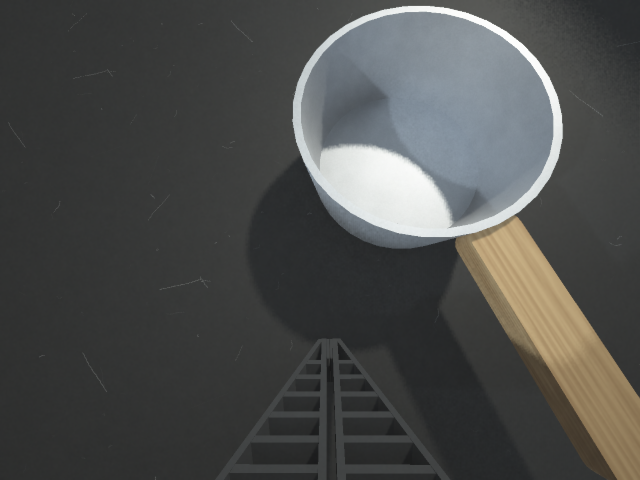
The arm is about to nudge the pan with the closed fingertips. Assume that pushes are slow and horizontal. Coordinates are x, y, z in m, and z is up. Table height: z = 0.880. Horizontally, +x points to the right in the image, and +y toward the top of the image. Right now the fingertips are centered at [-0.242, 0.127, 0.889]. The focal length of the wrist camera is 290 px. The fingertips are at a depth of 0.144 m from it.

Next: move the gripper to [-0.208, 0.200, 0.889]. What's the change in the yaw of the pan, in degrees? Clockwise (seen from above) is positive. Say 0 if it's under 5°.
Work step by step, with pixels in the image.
The push goes from [329, 350] to [390, 209].
In the image, it goes mostly up.
The center of mass is at [412, 160]. Projected to the push's height, it's at [406, 171].
The push's line passes through the center of mass.
Pushing up, through the center of mass, slides it with almost no turn.
Answer: 0
